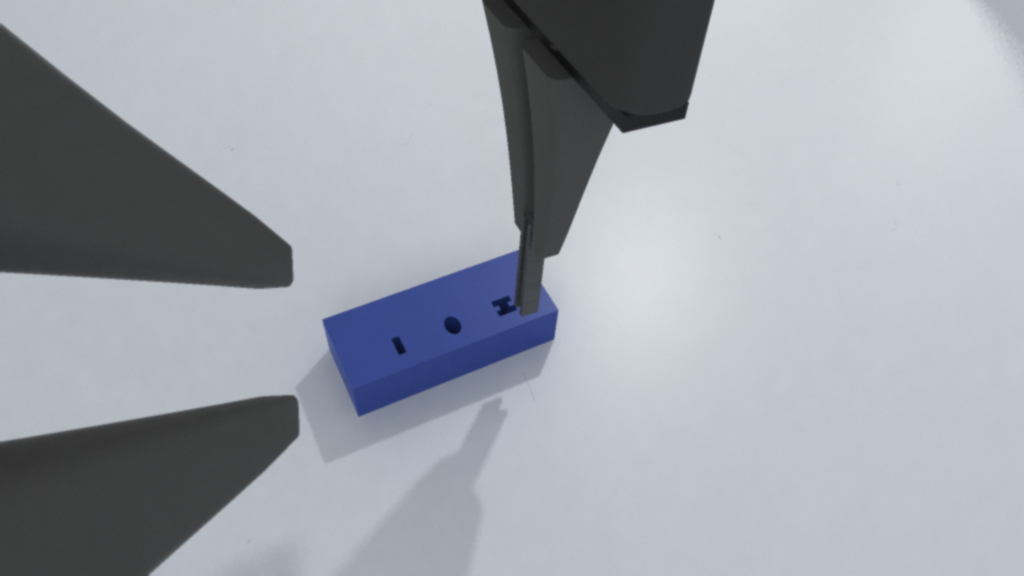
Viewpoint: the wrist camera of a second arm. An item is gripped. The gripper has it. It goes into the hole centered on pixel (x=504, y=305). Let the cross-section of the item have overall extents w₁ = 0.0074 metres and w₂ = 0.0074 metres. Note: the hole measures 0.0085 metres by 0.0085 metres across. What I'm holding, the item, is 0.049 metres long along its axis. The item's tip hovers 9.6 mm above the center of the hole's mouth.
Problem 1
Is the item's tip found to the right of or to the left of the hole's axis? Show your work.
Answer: Lower end at [525, 308], hole at [504, 305]
Gap along the axis ≈ 9.6 mm
Pushed straight in, it lands at [524, 321]
Its miss has a component of 21.6 px to the right
Scale that way ≈ 2.37 px/mm
Offset = 21.6 / 2.37 = 9.1 mm
Final answer: Right
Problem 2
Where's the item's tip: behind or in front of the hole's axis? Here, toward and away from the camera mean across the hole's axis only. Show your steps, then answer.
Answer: Lower end at [525, 308], hole at [504, 305]
Gap along the axis ≈ 9.6 mm
Pushed straight in, it lands at [524, 321]
Its miss has a component of 14.4 px toward the viewer
Scale that way ≈ 1.92 px/mm
Offset = 14.4 / 1.92 = 7.5 mm
Final answer: In front
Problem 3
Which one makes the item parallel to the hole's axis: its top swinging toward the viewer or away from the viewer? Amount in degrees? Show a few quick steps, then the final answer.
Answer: If it were straight, the item would be seen about 36° from end-on
It's seen about 43° from end-on
Its top leans 43 - 36 = 7° away from the viewer, so its lower end points toward the viewer
Final answer: Toward, 7 degrees
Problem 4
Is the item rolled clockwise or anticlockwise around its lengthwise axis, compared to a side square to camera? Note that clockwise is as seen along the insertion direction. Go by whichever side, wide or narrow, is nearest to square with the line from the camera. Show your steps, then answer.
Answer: Across its lower end, its midline runs from [517, 310] to [534, 305]
Square to the camera, that would run from [516, 307] to [534, 309]
So it's rolled about 30° anticlockwise
Final answer: Anticlockwise
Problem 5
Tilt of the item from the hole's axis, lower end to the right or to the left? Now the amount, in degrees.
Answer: Left, 1 degree
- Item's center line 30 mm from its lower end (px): [531, 255]
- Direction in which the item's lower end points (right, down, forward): [-0.06, 0.69, 0.72]
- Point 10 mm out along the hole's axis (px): [504, 291]
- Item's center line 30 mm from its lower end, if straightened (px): [530, 261]
